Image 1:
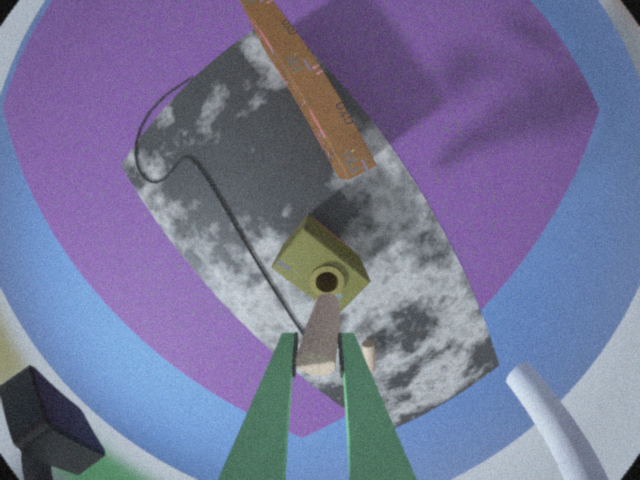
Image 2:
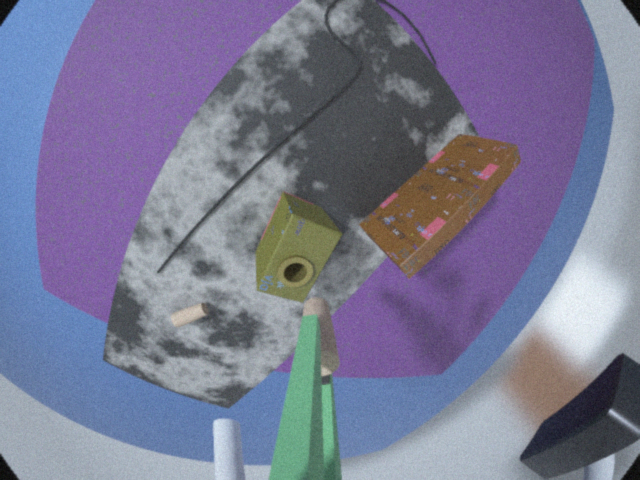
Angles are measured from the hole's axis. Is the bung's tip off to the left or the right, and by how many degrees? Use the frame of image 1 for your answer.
The right, 9°

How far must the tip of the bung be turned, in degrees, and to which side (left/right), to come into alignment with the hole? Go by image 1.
9 degrees, left

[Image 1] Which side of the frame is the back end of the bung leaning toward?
Left

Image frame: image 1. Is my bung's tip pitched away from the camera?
No.

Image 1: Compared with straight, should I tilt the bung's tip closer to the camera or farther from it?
Farther from the camera.

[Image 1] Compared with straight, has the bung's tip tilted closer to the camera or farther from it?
Closer to the camera.

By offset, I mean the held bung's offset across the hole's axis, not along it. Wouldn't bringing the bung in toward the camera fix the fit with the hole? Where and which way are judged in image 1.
No

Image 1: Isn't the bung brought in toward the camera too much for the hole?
Yes
